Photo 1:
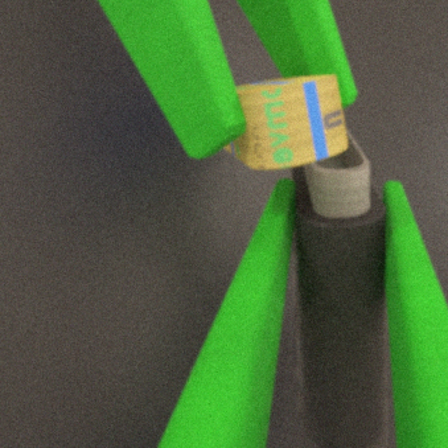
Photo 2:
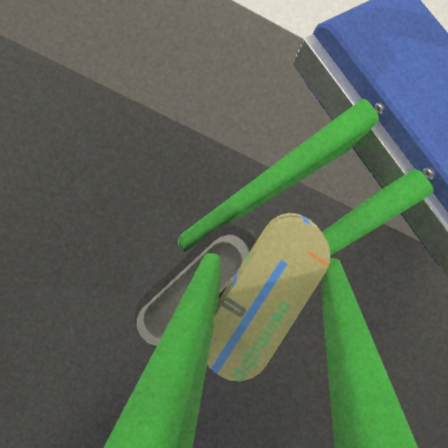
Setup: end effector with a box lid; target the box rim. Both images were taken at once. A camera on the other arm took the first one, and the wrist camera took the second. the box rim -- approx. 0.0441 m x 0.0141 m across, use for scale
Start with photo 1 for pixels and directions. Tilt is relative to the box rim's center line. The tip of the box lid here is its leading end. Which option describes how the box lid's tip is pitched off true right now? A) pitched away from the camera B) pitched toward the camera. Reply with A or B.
B
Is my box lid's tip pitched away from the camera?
No.
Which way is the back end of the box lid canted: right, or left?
It's canted left.
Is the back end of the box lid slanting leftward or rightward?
It slants leftward.
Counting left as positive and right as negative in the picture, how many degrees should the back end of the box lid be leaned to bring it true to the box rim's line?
-9°
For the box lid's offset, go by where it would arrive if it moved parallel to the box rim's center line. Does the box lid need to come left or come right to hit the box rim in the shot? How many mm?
Right, 13 mm
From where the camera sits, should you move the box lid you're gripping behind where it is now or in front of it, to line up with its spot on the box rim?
Behind
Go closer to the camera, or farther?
Farther.
